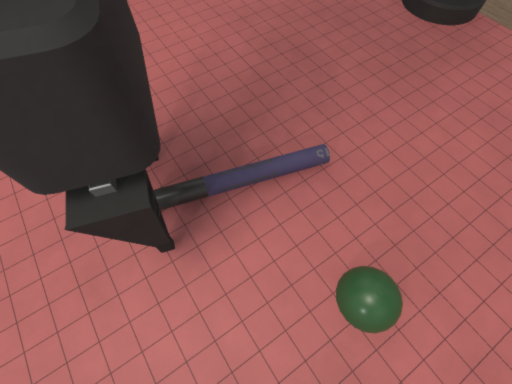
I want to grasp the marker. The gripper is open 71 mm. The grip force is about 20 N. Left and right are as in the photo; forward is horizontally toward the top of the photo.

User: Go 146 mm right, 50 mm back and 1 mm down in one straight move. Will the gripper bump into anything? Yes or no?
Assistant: Yes
